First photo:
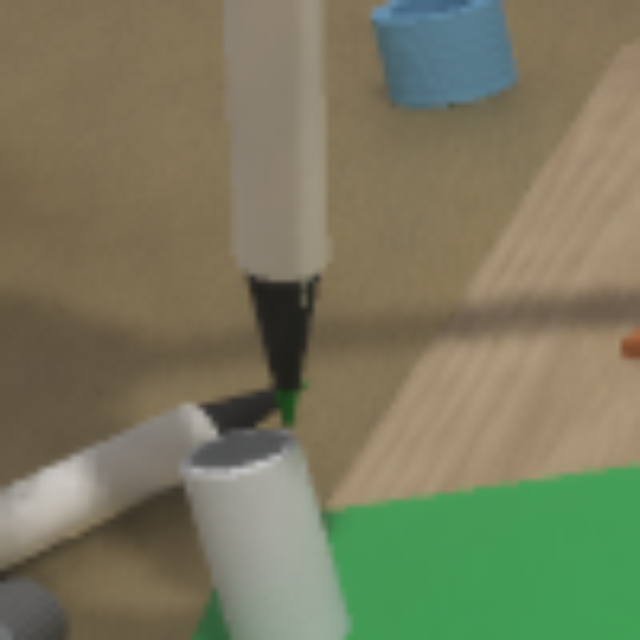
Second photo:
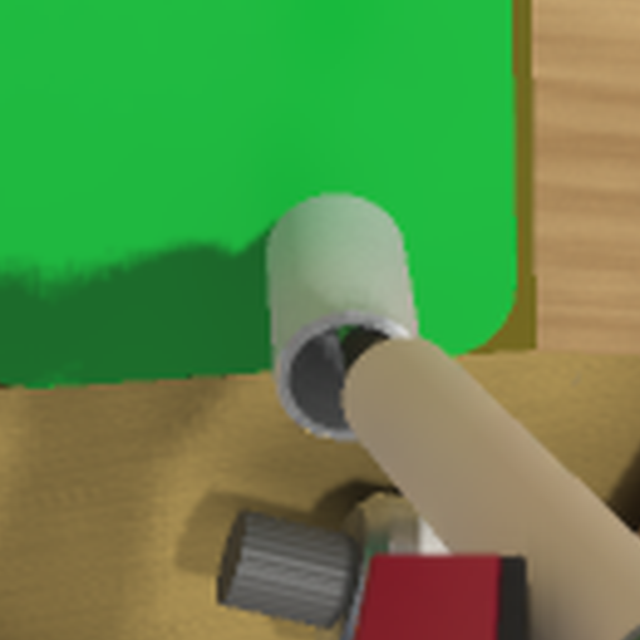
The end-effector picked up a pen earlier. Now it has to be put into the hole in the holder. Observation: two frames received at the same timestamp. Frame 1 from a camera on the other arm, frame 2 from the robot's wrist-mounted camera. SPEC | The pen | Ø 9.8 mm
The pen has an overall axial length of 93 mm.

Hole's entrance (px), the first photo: [238, 449]
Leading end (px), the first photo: [288, 425]
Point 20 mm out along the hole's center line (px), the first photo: [190, 281]
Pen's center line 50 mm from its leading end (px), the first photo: [273, 5]
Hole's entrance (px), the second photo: [350, 379]
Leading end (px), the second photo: [343, 330]
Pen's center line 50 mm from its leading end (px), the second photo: [504, 507]
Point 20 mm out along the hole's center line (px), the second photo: [365, 500]
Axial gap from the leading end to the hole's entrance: 2 mm
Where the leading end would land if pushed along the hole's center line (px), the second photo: [341, 321]
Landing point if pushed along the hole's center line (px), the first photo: [292, 440]

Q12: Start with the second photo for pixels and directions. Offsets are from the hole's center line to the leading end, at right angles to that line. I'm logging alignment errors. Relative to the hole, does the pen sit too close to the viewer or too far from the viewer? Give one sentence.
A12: It sits too close to the viewer.

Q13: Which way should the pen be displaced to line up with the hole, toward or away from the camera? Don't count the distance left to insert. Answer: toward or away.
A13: away

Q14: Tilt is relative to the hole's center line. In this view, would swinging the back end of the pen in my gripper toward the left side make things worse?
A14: No

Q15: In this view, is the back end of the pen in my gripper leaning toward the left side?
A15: No

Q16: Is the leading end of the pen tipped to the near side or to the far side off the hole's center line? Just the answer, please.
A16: Far side

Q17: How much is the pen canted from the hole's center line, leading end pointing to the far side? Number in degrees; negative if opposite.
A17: +13.7
